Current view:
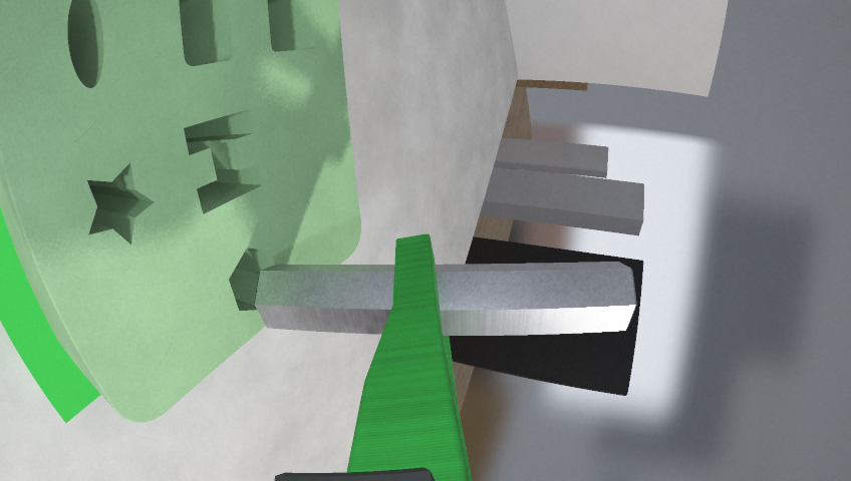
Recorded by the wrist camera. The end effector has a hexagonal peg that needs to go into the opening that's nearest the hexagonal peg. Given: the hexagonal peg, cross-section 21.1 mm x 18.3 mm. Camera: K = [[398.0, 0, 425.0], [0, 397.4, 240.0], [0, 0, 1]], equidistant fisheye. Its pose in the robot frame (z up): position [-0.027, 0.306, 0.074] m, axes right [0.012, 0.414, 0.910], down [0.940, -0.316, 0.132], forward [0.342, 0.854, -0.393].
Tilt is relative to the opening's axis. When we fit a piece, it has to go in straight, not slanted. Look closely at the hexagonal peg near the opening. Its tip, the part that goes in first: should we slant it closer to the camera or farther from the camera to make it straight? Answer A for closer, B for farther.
B
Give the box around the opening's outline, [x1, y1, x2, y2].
[230, 248, 278, 310]
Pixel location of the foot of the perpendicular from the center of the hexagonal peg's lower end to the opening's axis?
(265, 282)
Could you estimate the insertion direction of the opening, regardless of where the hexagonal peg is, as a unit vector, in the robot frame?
[0.00, 0.00, -1.00]
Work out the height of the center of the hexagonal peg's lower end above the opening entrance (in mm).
4.6 mm
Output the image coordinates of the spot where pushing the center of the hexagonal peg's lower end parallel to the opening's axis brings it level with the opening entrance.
(259, 292)
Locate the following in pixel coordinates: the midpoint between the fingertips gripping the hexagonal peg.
(424, 289)
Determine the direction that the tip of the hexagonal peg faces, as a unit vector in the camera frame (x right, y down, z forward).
[-0.99, 0.01, 0.12]
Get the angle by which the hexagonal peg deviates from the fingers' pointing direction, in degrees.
82 degrees
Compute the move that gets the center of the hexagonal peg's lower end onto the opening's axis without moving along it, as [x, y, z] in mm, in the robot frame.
[-4.7, -0.6, 0.0]
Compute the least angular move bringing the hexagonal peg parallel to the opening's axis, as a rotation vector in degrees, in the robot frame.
[18, 2, 0]
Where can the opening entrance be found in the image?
(255, 279)
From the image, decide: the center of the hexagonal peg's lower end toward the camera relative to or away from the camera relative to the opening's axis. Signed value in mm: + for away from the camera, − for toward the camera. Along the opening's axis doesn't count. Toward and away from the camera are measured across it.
3.3
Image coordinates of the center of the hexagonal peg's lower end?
(269, 295)
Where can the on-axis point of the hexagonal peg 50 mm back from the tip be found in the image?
(425, 299)
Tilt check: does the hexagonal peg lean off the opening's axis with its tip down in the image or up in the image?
down
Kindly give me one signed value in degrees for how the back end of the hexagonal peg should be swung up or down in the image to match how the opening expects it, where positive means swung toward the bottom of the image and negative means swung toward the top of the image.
+13°
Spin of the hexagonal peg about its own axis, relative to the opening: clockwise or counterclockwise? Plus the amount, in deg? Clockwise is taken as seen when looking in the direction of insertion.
counterclockwise, 11 degrees
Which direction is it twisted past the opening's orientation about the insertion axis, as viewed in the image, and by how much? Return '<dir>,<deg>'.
counterclockwise,11
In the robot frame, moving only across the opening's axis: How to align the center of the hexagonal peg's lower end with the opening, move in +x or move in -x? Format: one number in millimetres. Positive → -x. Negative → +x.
4.7
